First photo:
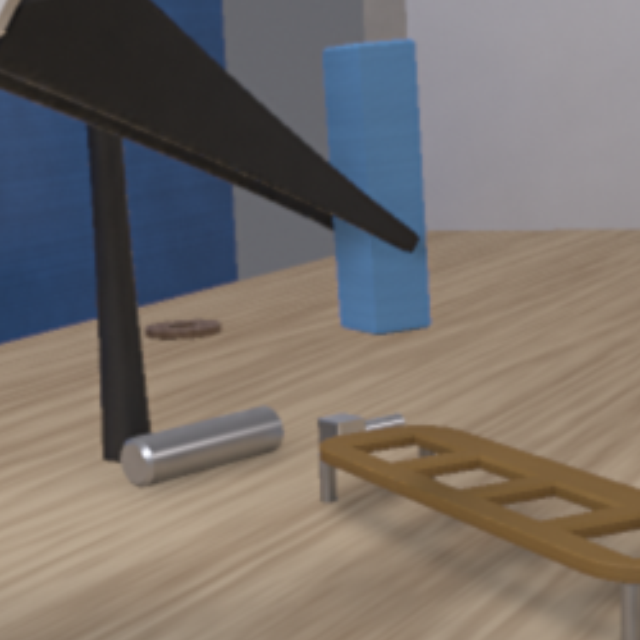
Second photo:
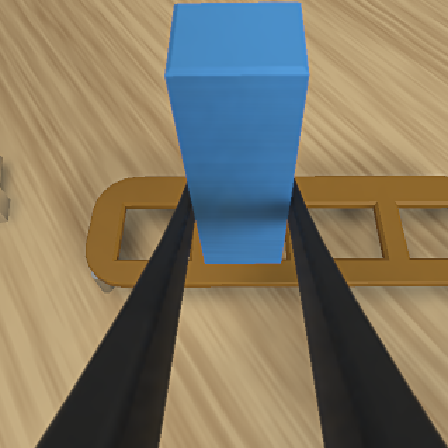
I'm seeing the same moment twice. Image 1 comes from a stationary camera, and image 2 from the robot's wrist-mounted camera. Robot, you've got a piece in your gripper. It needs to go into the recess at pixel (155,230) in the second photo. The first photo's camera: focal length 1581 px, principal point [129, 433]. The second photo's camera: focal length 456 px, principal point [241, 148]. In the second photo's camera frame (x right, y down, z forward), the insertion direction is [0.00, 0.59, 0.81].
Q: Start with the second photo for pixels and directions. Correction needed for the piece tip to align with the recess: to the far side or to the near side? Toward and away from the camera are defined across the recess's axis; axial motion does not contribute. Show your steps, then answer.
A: The second photo: leading end at [242, 237], recess at [155, 230]
The first photo: leading end at [385, 328], recess at [403, 446]
Let g be the gap along the axis, d the offset away from the second photo's camera, and s the offset to the right in the second photo
s ≈ 26.1 mm
In the second photo it looks -10.0 mm out along the axis: 0.47 g + 0.87 d - 0.14 s = -10.0
In the first photo it looks 30.2 mm out along the axis: 0.97 g + 0.15 d - 0.17 s = 30.2
Solving: g = 40.2 mm, d = -29.0 mm
Final answer: far side
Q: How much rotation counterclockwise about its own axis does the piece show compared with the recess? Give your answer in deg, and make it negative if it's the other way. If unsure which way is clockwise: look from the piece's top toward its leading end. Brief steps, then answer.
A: Across its leading end, its midline runs from [209, 237] to [276, 237]
Matched to the recess, that would run from [209, 238] to [276, 237]
So it's rolled about 0°
Final answer: 0
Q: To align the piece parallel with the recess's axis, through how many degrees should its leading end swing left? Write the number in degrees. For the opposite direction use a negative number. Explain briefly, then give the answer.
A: Leading end at [242, 237]
50 mm back along its center line: [239, 123]
If it were straight, that would be at [243, 119]
The difference has a component of 5.0 px left
At about 5.43 px/mm, that's 5.0 / 5.43 = 0.9 mm
Its top leans asin(0.9 / 50) = 1° that way, so its leading end points right
Final answer: 1
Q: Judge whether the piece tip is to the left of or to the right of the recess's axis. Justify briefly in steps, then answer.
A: Leading end at [242, 237], recess at [155, 230]
Gap along the axis ≈ 40.1 mm
Pushed straight in, it lands at [242, 288]
Its miss has a component of 74.0 px right
Scale that way ≈ 2.83 px/mm
Offset = 74.0 / 2.83 = 26.1 mm
Final answer: right
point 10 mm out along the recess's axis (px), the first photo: [402, 412]
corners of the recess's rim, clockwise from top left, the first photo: [348, 443], [414, 433], [462, 449], [392, 460]
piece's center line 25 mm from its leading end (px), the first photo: [379, 230]
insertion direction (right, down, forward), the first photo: [0.07, 0.97, 0.21]
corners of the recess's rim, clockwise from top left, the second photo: [124, 204], [192, 204], [189, 258], [115, 258]
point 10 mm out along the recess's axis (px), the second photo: [151, 217]
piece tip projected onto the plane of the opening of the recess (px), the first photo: [390, 480]
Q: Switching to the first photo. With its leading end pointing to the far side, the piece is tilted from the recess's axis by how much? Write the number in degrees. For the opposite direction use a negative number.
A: 0
